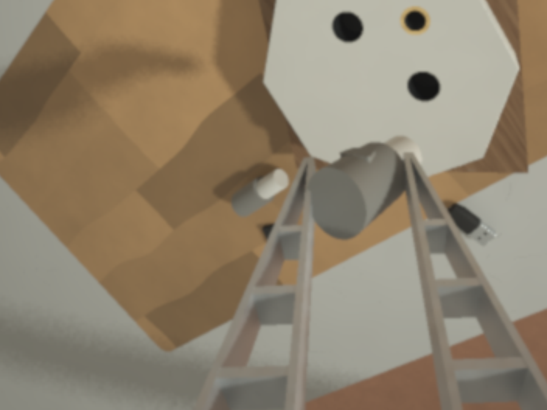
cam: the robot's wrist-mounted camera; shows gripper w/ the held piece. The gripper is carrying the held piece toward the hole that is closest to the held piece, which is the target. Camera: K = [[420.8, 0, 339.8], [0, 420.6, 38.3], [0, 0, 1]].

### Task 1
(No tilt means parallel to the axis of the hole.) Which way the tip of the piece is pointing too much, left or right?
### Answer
It points too much to the right.
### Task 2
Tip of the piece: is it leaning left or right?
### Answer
Right.
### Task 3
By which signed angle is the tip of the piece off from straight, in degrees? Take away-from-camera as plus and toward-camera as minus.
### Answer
+9°
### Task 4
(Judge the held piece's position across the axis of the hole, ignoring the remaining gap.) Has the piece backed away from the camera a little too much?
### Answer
No
